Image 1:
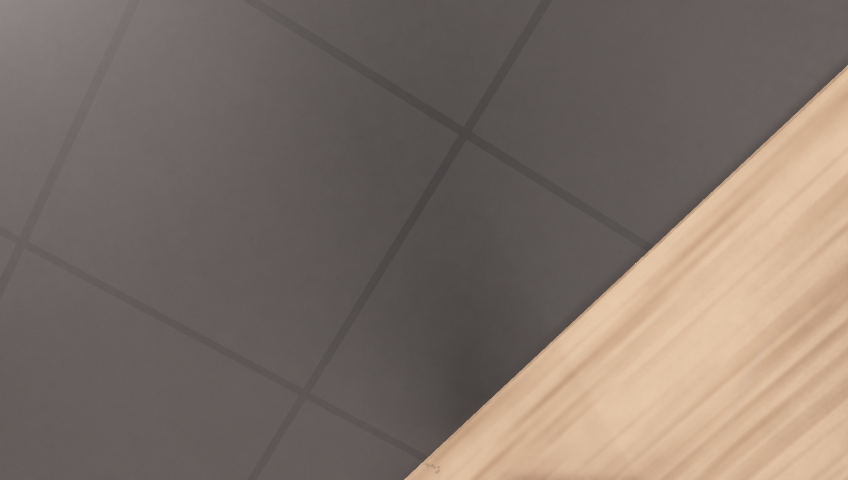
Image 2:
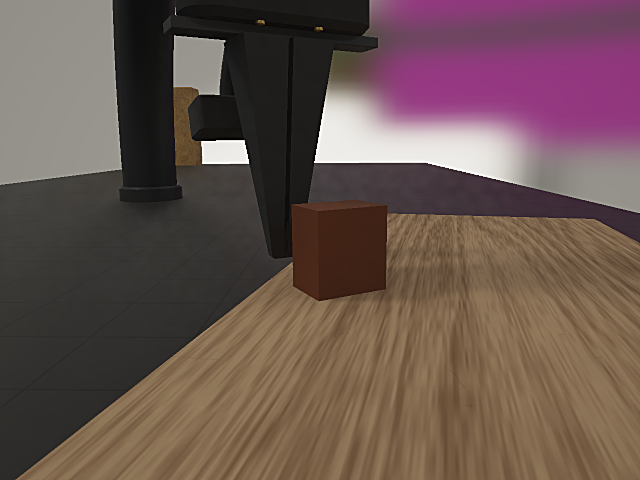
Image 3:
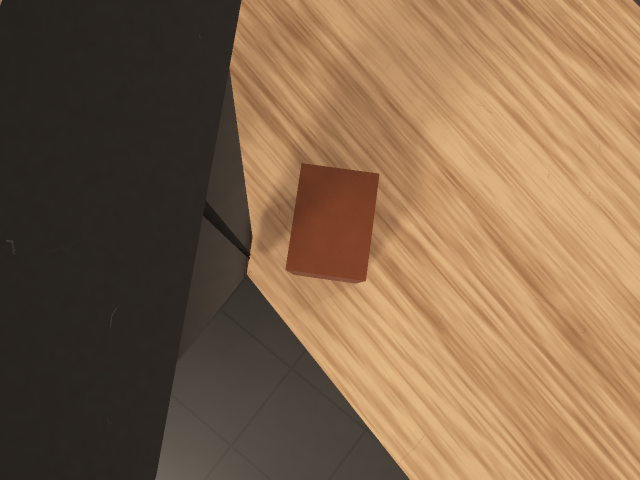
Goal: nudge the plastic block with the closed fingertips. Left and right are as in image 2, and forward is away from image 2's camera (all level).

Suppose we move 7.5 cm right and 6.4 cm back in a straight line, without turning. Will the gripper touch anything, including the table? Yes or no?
Yes
